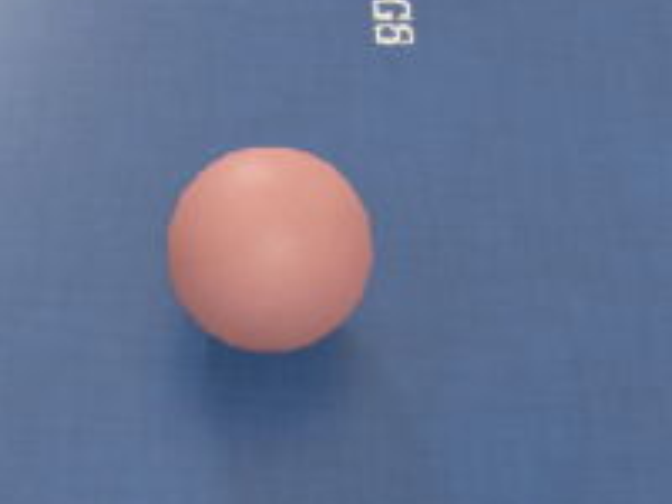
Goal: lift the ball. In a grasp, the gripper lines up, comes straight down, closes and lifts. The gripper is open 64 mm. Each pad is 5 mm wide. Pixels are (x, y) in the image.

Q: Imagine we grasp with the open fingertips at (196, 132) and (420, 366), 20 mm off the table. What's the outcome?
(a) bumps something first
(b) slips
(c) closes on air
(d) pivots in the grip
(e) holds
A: e
